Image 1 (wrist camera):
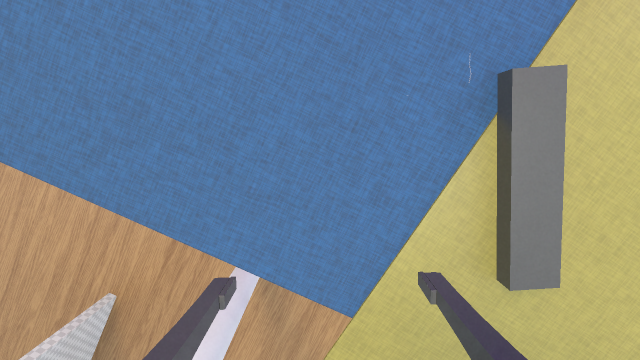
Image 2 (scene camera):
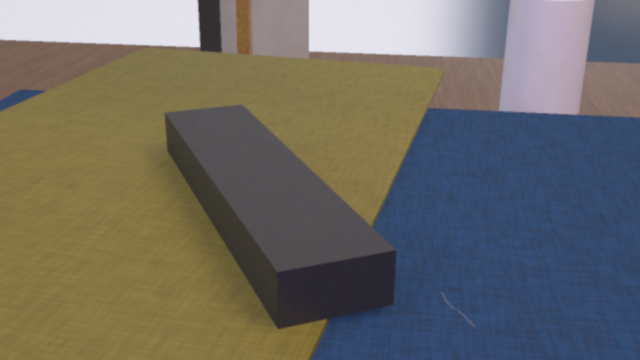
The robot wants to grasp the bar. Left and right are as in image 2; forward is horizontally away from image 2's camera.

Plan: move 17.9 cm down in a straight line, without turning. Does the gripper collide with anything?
Yes.
